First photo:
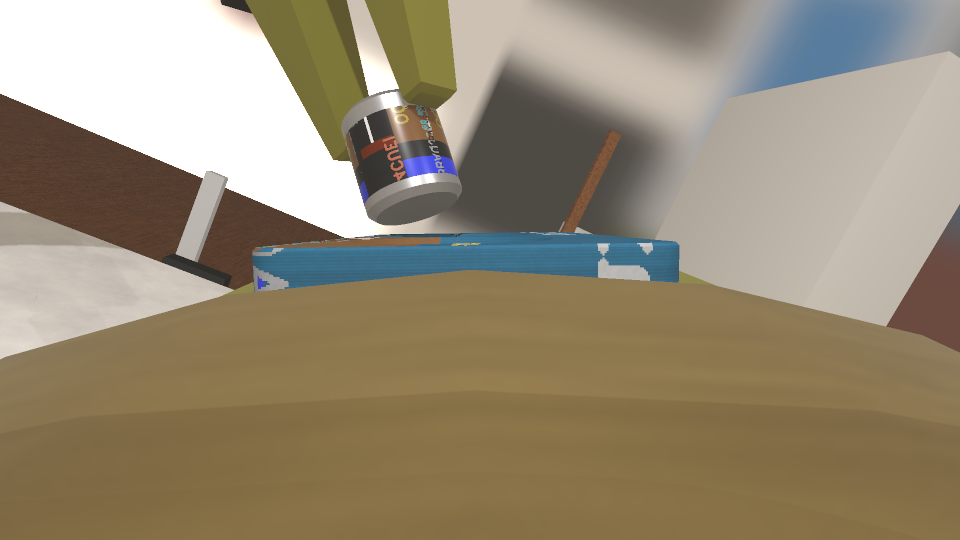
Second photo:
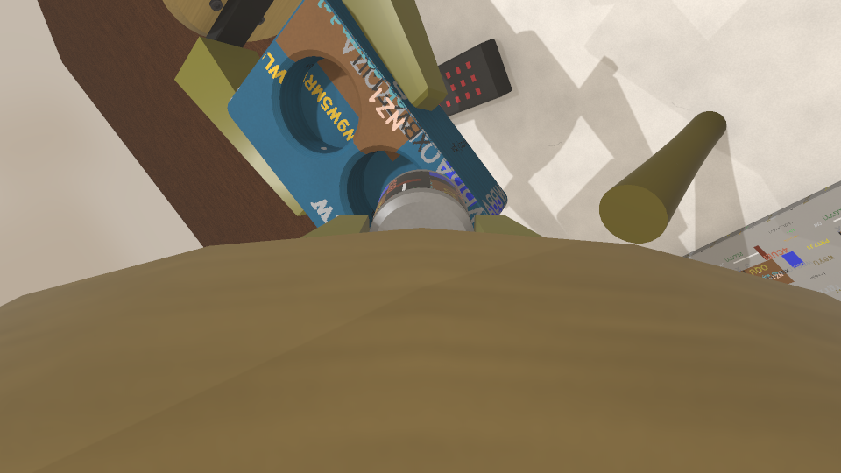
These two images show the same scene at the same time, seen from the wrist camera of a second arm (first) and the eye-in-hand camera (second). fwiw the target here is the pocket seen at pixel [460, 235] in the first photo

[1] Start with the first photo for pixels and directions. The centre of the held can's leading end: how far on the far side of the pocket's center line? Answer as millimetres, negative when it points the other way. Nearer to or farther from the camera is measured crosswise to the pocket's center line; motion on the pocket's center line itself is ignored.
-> 12.2

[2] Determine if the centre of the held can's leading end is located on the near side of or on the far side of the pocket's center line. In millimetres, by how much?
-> Far side, 12.2 mm

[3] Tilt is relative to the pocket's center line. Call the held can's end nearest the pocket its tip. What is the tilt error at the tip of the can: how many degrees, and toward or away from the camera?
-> 15° toward the camera

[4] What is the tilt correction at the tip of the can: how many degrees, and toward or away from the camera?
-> 15° away from the camera
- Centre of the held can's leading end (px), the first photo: (417, 209)
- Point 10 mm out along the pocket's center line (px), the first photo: (459, 196)
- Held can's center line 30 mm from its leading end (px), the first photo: (387, 114)
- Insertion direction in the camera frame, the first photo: [0.01, 1.00, 0.09]
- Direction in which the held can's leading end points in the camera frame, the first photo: [0.31, 0.94, -0.14]
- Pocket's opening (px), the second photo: (384, 198)
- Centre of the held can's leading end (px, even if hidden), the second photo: (421, 210)
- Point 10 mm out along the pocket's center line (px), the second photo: (371, 206)
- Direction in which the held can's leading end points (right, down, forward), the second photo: [0.00, -0.36, 0.93]
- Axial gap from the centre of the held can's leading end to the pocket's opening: 7.2 mm
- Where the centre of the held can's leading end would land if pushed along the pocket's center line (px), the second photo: (429, 204)
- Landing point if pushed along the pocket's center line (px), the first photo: (418, 234)

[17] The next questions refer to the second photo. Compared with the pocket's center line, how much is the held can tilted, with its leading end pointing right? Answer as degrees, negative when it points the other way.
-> -22

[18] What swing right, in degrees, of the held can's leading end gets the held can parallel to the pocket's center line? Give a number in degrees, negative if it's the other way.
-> 22
